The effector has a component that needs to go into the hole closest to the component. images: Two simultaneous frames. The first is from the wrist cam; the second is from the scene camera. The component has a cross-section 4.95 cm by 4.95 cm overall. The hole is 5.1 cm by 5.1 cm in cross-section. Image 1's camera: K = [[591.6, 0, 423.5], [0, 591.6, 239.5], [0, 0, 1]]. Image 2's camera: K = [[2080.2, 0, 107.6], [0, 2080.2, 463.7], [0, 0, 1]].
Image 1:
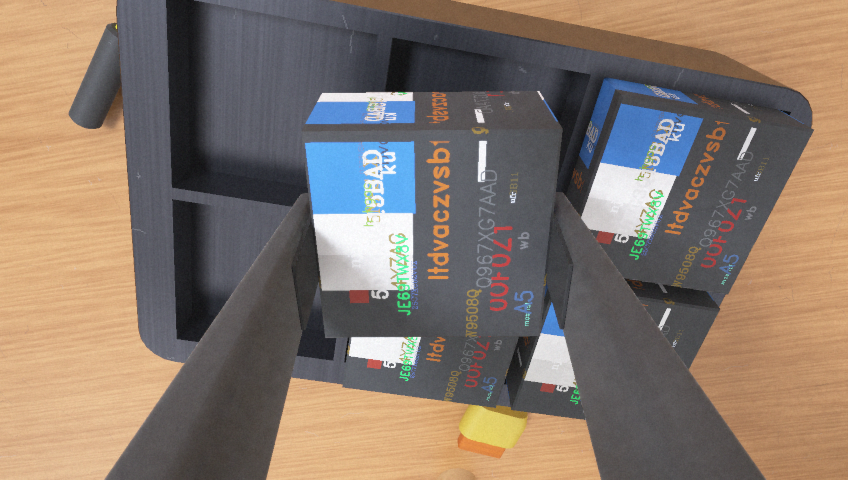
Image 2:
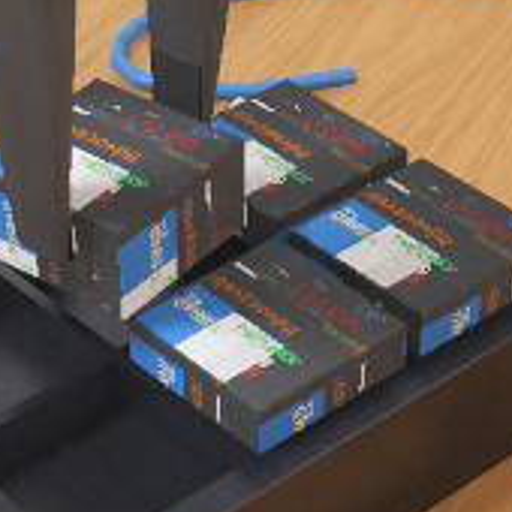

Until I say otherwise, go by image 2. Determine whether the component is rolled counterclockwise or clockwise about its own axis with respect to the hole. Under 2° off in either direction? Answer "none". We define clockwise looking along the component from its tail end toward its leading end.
counterclockwise
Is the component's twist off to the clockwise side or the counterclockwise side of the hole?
counterclockwise
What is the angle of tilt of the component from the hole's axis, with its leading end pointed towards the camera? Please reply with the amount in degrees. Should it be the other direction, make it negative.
0
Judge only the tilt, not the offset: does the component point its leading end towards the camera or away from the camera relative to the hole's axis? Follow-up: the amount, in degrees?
0°
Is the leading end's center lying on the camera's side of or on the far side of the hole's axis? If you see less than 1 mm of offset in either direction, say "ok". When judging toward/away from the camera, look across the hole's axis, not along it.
camera's side
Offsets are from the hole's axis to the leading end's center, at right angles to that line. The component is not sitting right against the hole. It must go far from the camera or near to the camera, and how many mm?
Far from the camera, by 10.8 mm.
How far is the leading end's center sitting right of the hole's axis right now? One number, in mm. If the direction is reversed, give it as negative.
-4.6
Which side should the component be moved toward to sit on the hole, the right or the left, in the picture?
right
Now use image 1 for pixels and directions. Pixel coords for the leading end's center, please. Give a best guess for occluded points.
x=430, y=189
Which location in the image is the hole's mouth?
x=471, y=151
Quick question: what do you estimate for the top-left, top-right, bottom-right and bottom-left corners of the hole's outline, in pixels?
x=392, y=37, x=591, y=74, x=536, y=245, x=365, y=218
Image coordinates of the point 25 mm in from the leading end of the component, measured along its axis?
x=432, y=238
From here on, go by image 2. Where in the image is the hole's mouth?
x=131, y=264
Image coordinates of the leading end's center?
x=112, y=238
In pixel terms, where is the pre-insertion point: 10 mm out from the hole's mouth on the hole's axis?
x=129, y=234
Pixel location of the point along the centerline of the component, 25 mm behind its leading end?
x=107, y=158
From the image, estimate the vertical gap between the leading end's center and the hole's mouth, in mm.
16.7 mm
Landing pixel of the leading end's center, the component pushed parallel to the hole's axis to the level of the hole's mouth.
x=115, y=289
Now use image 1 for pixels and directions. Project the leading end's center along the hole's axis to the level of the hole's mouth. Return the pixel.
x=430, y=164
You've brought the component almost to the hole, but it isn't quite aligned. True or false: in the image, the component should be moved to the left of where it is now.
False
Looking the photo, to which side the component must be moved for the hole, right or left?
Right
